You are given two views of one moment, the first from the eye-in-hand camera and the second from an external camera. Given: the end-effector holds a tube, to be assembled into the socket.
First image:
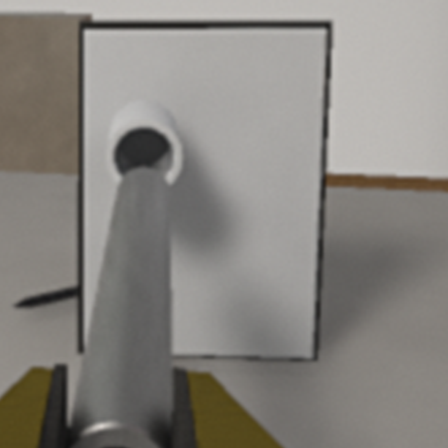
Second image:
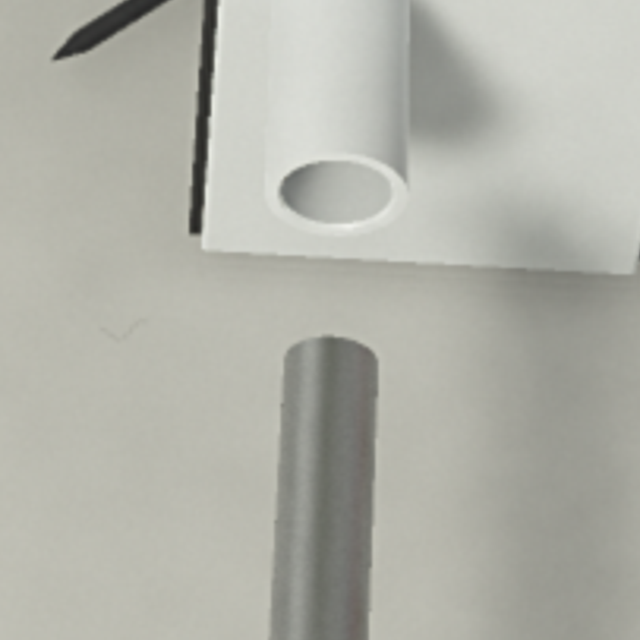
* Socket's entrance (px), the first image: [144, 157]
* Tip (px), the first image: [143, 193]
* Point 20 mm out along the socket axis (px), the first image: [144, 174]
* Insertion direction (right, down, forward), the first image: [0.11, -0.20, 0.97]
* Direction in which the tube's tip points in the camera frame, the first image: [0.13, -0.20, 0.97]
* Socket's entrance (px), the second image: [336, 194]
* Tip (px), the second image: [331, 362]
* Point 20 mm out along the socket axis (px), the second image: [333, 325]
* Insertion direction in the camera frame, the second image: [0.06, -0.77, 0.64]
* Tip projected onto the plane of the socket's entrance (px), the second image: [334, 211]
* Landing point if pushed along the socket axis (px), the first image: [143, 172]
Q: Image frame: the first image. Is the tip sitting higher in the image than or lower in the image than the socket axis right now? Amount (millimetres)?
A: Lower, 3.8 mm
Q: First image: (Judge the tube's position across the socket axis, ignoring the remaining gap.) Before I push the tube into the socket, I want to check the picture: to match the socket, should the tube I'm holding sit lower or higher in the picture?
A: higher
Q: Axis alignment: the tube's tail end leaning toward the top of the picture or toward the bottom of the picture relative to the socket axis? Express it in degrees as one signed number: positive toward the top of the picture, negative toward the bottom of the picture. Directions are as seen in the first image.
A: 0
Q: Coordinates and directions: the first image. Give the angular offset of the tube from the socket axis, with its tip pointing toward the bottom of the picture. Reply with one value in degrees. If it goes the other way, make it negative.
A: 0
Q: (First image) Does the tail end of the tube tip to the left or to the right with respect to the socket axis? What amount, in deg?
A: Left, 1°
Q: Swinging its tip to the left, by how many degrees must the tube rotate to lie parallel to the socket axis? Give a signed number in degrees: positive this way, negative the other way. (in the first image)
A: 1
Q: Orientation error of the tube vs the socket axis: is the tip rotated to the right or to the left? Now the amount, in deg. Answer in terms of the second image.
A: Right, 1°
